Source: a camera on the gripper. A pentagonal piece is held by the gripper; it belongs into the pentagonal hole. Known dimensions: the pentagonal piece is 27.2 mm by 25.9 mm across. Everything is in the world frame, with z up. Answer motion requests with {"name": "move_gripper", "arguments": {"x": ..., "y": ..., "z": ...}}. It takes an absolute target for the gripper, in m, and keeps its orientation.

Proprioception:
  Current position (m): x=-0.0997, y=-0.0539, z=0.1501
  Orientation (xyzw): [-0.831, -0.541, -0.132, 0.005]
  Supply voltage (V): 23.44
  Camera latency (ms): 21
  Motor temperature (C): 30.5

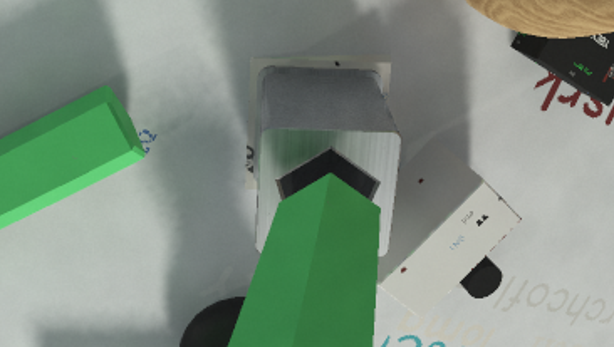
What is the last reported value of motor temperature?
30.5 C
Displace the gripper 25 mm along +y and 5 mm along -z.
{"name": "move_gripper", "arguments": {"x": -0.0997, "y": -0.0289, "z": 0.1451}}
